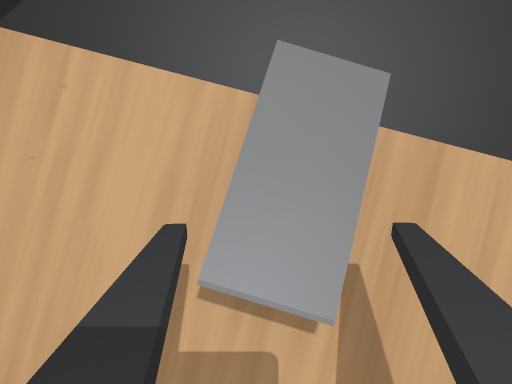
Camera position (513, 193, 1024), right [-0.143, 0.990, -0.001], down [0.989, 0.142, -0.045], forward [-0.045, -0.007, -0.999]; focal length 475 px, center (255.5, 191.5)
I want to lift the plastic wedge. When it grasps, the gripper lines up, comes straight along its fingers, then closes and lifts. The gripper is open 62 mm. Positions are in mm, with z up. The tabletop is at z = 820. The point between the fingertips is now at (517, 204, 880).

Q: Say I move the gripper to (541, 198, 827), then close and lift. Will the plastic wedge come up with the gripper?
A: No
